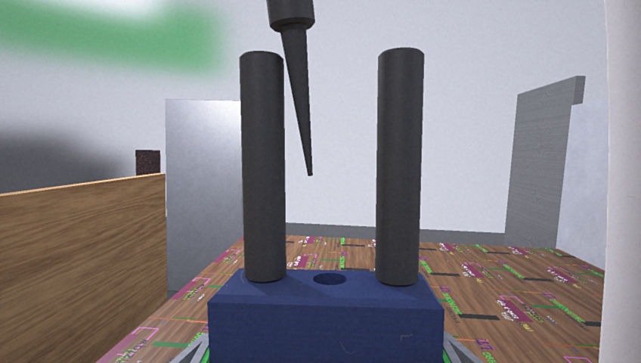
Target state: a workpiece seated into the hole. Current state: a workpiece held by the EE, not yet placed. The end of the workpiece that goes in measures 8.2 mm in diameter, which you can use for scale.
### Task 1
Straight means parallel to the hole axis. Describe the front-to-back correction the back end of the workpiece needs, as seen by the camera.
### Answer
Leaning away from the camera
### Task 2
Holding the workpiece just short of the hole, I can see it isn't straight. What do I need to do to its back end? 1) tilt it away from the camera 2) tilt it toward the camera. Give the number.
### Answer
1
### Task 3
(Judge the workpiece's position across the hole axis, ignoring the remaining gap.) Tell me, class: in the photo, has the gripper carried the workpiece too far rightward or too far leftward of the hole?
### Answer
It has carried it too far leftward.
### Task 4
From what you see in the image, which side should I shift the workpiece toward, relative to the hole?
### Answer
The right
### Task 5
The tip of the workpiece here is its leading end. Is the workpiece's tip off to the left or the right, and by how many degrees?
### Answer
The right, 6.3°
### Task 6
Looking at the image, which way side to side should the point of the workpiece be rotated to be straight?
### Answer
Left
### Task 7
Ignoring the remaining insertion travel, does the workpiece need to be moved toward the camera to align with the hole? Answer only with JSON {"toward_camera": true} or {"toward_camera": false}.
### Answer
{"toward_camera": true}
